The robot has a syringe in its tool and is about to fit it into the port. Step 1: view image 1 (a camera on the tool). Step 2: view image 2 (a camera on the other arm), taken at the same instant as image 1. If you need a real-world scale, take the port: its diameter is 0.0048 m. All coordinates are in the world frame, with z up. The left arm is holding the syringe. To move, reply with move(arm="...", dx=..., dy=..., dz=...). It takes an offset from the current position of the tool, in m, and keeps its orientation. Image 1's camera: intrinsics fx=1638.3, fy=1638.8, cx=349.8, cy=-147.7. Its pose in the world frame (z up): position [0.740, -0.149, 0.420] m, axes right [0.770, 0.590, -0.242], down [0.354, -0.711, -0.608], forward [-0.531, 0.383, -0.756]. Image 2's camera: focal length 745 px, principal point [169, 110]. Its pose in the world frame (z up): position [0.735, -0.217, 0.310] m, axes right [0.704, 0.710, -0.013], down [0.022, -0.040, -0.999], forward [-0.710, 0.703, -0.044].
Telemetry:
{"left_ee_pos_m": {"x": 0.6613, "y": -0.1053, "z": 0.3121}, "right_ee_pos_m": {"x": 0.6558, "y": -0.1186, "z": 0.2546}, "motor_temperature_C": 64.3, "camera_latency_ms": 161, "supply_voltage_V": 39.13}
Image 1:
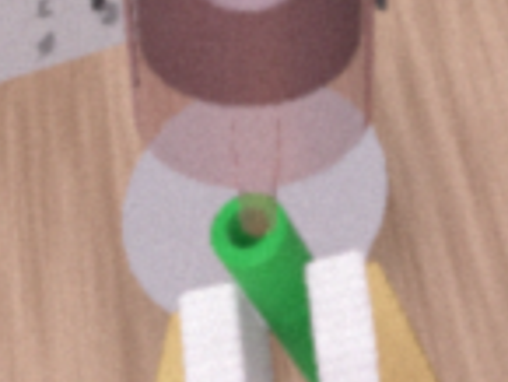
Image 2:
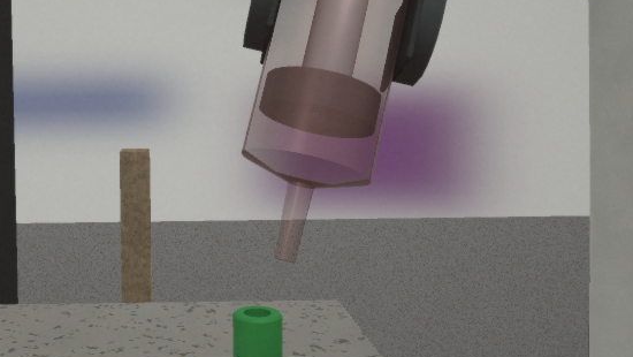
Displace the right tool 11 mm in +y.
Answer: move(arm="right", dx=0.0000, dy=0.0110, dz=0.0000)
